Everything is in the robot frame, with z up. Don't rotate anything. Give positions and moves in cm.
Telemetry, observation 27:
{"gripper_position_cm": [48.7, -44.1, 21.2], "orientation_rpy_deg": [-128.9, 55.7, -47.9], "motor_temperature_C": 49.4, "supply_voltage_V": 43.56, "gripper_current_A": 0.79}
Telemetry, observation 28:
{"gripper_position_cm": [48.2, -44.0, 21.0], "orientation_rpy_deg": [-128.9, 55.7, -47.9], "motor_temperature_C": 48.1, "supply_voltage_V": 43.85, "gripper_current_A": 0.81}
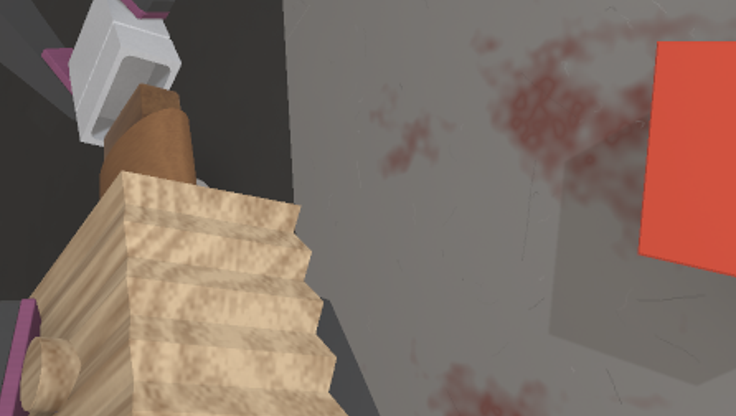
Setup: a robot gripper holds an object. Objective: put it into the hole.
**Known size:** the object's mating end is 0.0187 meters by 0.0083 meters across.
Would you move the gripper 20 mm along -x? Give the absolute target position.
[46.2, -44.0, 21.0]

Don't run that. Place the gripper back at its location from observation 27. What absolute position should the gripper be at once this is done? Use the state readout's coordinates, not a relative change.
[48.7, -44.1, 21.2]
